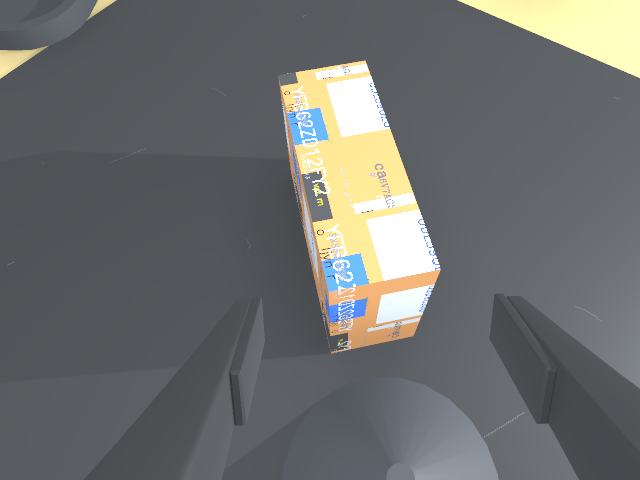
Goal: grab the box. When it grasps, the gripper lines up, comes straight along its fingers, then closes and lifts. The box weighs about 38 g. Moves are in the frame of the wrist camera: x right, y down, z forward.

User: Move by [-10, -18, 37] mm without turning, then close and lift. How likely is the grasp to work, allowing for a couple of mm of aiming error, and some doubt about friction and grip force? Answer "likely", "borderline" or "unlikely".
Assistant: unlikely
